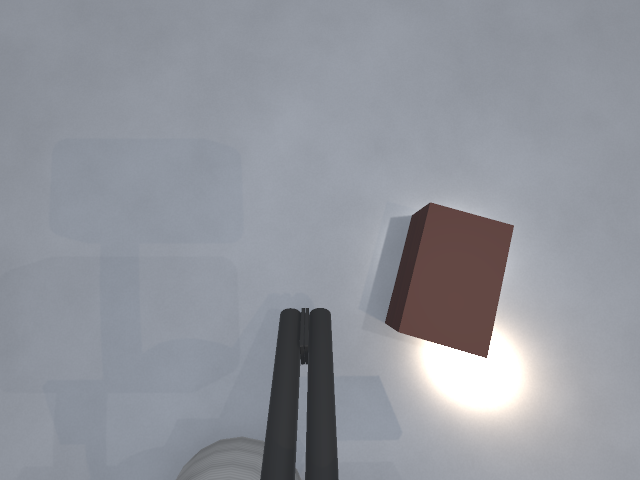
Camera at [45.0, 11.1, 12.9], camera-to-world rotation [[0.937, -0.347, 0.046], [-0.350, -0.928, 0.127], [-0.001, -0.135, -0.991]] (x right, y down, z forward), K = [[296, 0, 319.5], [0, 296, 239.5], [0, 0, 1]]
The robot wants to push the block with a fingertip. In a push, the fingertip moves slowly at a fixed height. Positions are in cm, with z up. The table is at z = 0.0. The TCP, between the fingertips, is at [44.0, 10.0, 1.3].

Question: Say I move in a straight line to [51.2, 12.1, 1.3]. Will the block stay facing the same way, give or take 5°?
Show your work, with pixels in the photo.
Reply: The push goes from [305, 317] to [456, 203].
In the photo, it goes mostly right.
The center of mass is at [444, 277].
The push's line passes above the center of mass.
Pushing right, above the center of mass, turns it clockwise.
Answer: No.

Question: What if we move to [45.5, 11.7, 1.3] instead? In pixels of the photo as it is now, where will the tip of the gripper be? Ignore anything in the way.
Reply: [328, 263]

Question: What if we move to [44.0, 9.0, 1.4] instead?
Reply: [315, 345]
